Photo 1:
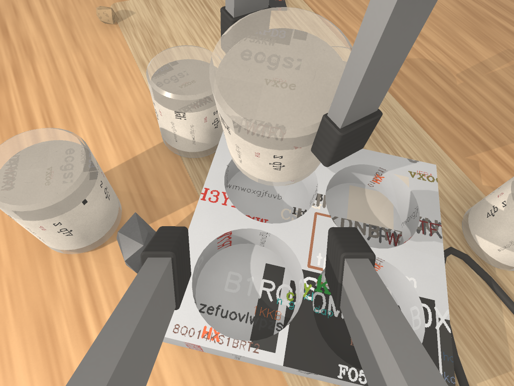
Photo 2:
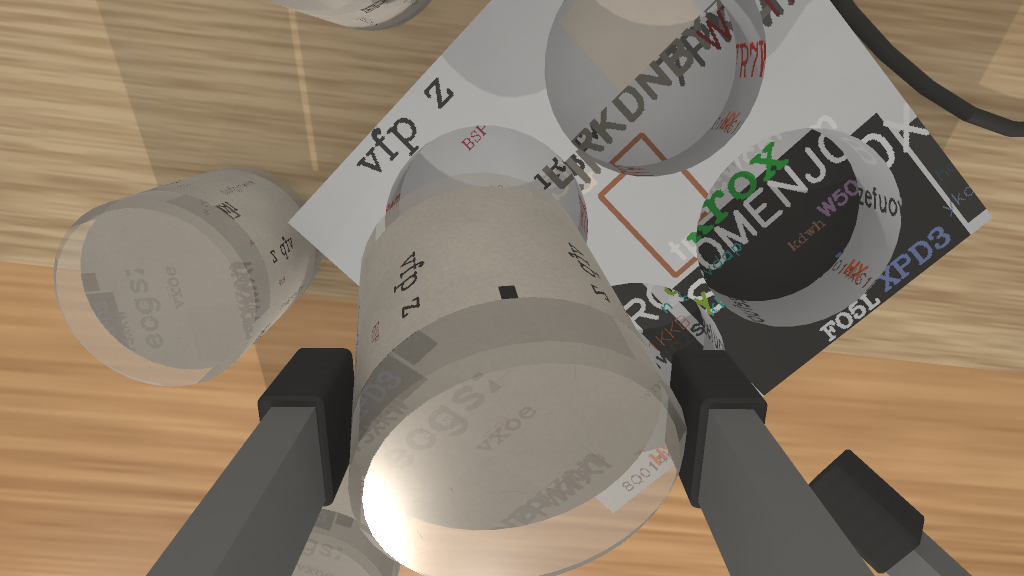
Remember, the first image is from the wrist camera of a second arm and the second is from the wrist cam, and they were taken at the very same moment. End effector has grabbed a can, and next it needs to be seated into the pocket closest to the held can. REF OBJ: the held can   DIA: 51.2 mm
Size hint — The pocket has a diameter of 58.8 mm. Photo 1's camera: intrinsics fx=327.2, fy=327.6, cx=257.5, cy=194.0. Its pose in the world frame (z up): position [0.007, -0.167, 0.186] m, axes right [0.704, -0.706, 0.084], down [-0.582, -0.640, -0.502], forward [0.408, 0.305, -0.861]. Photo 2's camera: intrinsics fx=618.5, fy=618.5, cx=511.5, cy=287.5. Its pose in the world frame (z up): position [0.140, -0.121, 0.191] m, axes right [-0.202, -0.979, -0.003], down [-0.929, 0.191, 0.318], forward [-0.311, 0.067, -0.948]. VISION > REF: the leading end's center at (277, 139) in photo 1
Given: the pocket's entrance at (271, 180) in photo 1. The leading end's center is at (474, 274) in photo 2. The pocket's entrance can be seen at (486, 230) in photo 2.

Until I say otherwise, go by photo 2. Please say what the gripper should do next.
Tilt the can's back end 10 degrees left and 14 degrees toward the top of the picture, pivoting on its leading end. Then slide it straight in.

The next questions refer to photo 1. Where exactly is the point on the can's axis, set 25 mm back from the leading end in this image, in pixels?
(279, 117)

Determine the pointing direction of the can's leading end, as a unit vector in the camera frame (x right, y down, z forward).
[0.02, 0.24, 0.97]

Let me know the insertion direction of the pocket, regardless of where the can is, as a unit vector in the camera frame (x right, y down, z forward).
[-0.08, 0.50, 0.86]

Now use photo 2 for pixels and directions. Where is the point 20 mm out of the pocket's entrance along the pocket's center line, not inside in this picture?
(483, 247)

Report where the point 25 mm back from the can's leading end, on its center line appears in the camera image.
(490, 338)

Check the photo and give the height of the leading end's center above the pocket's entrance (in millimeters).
39

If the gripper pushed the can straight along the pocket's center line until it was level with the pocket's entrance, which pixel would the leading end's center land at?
(482, 234)

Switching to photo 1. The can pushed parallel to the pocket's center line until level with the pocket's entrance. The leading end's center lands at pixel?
(268, 180)
